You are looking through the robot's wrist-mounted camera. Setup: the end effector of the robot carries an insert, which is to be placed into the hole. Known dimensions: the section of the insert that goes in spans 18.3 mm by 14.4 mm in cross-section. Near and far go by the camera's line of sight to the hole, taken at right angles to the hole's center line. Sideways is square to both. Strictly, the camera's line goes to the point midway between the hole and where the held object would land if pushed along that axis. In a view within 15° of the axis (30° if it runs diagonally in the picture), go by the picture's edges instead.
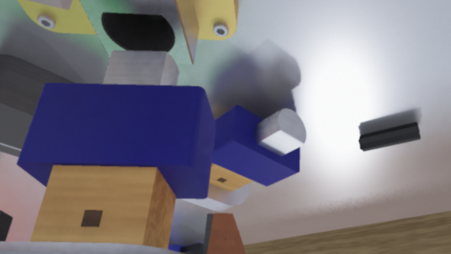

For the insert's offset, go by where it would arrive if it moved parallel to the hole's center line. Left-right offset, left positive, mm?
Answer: -3.7 mm
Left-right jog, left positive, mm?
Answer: 3.7 mm
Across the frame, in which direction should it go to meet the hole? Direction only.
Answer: left
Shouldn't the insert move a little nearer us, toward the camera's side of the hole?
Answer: Yes
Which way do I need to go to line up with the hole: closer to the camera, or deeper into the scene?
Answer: Closer to the camera.
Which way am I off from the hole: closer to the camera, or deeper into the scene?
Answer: Deeper into the scene.
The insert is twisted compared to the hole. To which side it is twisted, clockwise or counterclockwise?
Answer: Counterclockwise
